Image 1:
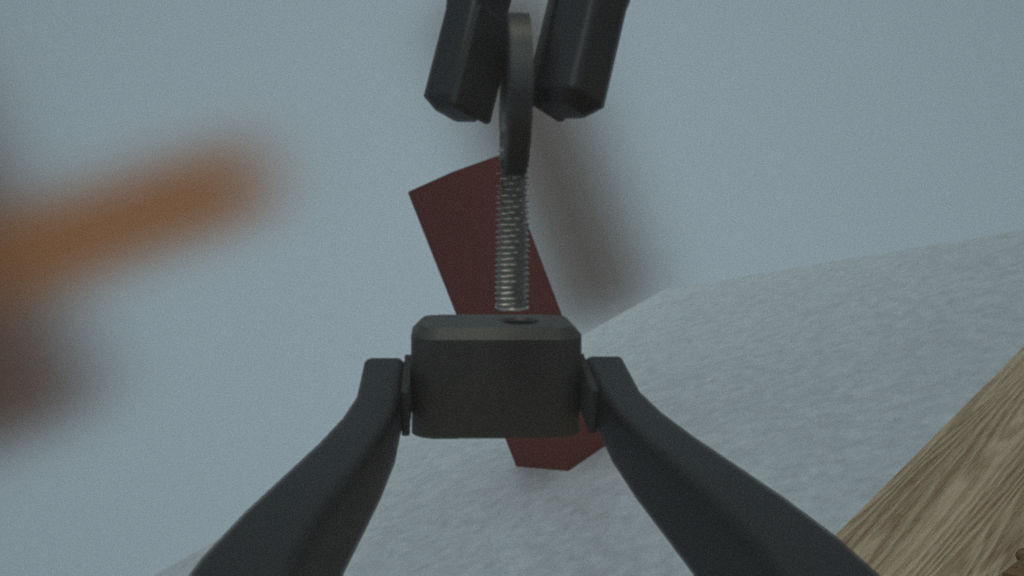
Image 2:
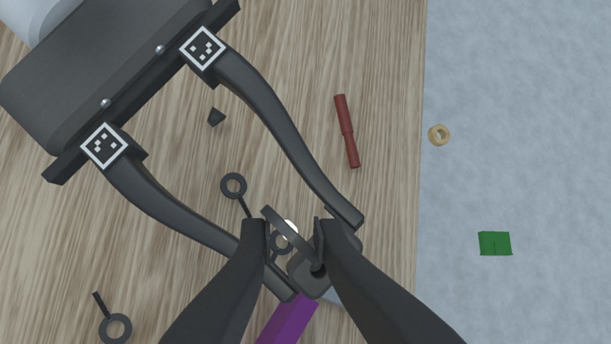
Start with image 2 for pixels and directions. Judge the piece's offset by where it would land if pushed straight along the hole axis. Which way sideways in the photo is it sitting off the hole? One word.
left
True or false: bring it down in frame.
True
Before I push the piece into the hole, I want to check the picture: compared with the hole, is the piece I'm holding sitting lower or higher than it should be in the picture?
higher
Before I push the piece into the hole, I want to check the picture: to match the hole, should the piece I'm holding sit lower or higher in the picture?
lower
